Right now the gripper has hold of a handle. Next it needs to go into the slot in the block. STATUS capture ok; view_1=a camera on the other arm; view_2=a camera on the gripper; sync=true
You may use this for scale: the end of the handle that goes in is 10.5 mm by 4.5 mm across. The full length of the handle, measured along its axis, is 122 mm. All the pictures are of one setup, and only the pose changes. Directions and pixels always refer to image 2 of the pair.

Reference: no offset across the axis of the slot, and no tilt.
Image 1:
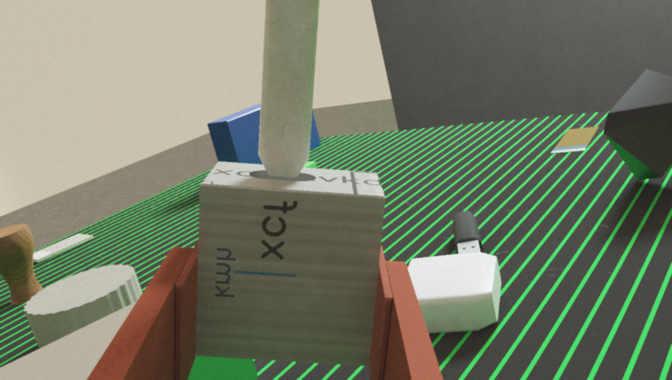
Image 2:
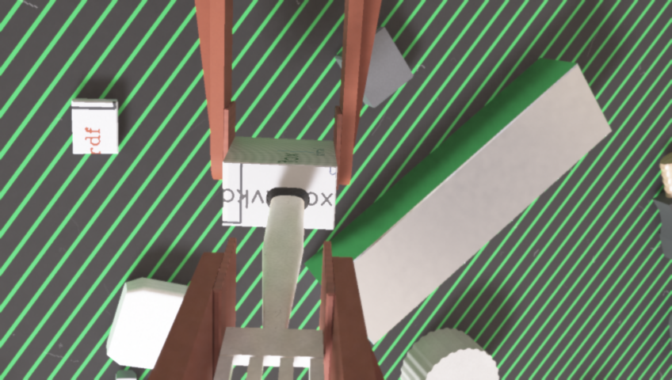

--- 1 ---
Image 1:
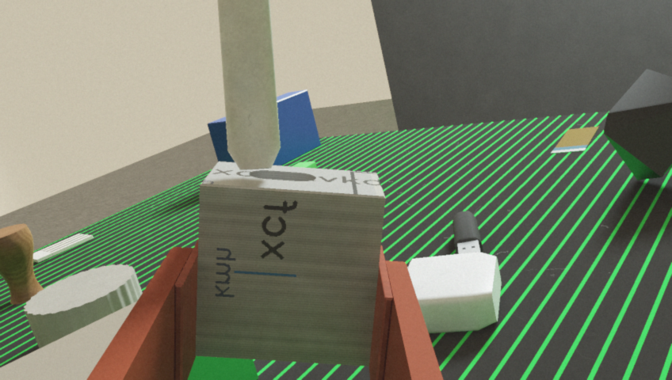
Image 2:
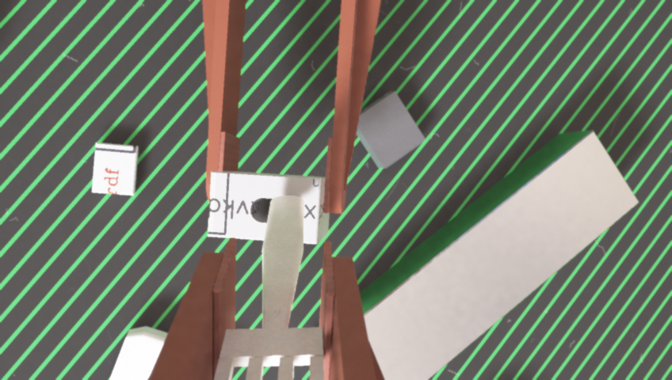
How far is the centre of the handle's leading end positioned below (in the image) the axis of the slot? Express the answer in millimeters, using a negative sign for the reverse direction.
-3.7
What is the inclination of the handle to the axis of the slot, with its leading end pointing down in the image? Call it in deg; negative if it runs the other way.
-16
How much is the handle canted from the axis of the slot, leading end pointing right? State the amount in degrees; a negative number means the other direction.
-7
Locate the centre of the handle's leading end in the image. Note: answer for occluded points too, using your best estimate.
(287, 199)
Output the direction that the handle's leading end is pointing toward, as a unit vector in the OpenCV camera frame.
[-0.04, -0.29, 0.95]
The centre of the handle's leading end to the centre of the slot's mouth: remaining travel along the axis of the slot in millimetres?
1.9 mm

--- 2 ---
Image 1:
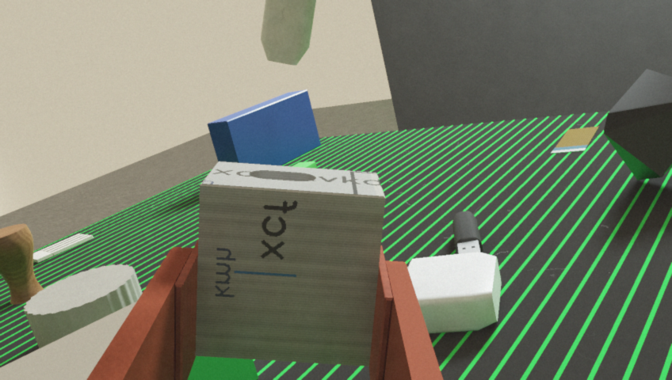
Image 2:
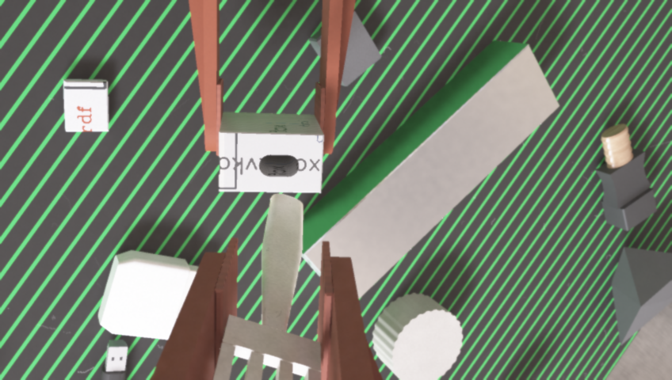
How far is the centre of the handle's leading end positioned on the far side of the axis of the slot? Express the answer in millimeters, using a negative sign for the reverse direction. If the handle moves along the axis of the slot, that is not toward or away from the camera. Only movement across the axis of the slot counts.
5.0
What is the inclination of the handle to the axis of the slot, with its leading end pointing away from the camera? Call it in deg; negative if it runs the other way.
1
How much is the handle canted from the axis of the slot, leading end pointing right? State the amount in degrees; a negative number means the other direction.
5
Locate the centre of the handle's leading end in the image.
(287, 199)
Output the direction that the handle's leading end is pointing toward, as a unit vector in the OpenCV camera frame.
[-0.04, -0.29, 0.95]
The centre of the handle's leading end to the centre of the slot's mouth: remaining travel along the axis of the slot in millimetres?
22.7 mm

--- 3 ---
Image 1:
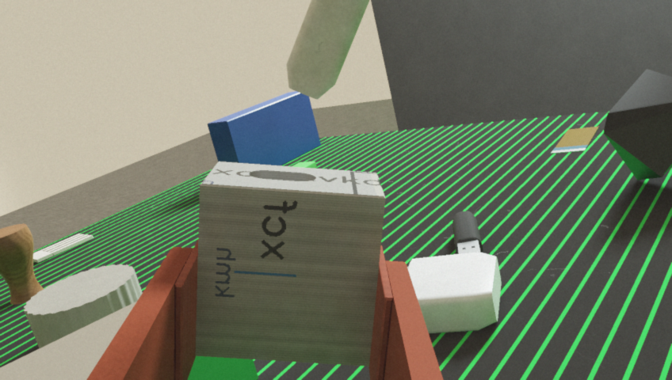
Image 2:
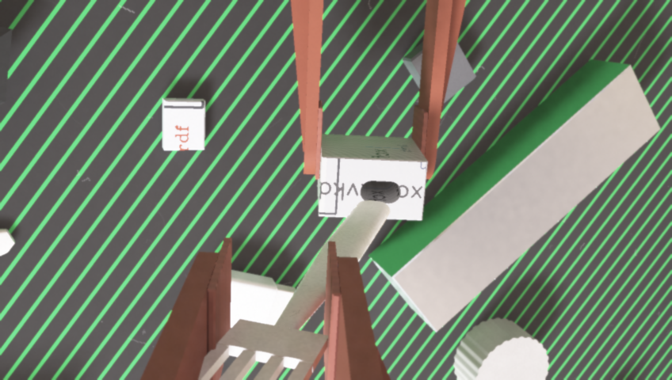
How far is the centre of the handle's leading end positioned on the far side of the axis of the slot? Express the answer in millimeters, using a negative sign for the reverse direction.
-2.1
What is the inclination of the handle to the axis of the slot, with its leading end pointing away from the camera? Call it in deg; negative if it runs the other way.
7
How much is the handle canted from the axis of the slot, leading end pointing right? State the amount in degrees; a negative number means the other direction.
17
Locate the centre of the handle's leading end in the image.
(376, 205)
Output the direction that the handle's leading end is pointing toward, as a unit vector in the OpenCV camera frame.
[0.27, -0.27, 0.92]
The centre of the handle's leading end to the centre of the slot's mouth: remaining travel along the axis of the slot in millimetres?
17.4 mm

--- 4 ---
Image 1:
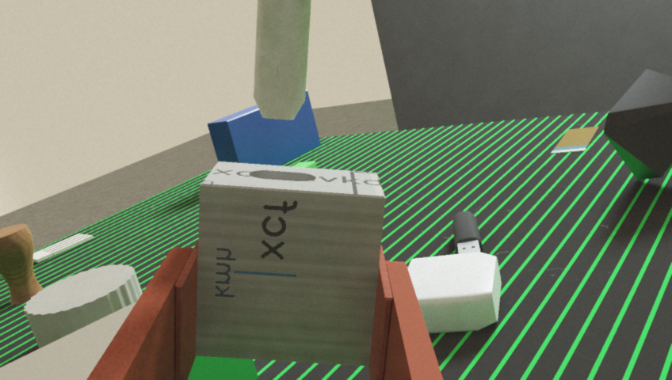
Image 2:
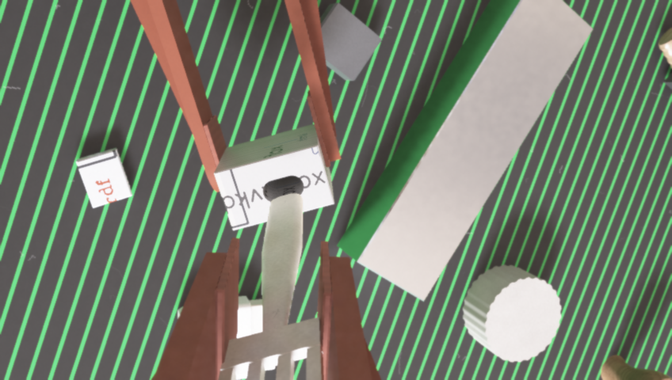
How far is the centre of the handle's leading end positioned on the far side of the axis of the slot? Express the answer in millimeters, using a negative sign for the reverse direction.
-0.6
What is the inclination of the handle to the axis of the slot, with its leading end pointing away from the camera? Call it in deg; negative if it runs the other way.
0
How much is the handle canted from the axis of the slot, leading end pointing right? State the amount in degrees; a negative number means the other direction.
0
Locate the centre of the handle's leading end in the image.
(286, 198)
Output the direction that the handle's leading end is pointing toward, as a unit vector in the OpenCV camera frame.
[-0.04, -0.30, 0.95]
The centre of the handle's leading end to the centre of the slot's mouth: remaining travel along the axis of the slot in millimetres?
11.9 mm

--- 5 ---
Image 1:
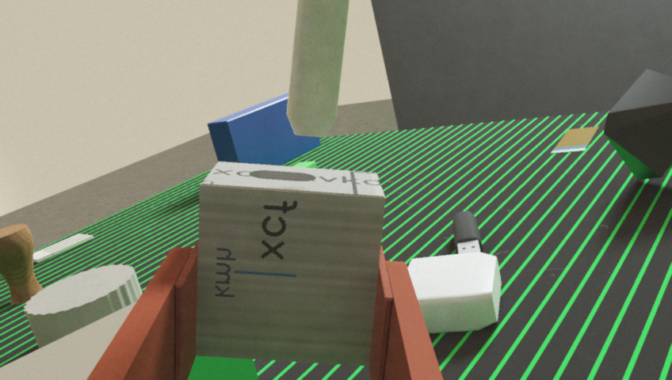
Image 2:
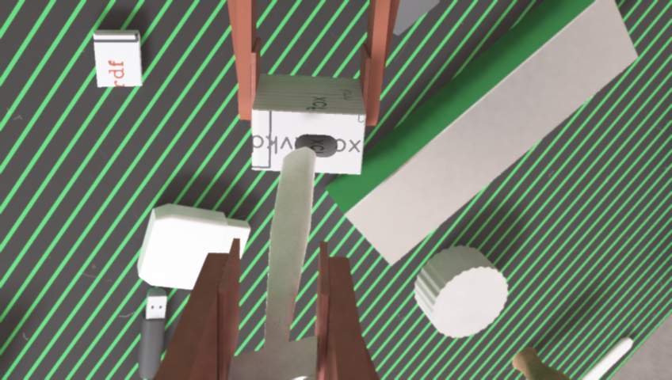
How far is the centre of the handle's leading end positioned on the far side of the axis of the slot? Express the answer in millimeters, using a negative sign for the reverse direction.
-1.7
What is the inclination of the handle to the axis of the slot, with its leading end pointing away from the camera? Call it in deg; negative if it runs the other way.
-3
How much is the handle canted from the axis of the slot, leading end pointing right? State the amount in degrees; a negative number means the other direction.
2
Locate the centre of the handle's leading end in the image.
(300, 152)
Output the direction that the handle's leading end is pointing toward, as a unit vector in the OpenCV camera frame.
[0.01, -0.51, 0.86]
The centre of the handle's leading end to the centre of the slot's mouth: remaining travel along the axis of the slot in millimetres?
9.1 mm
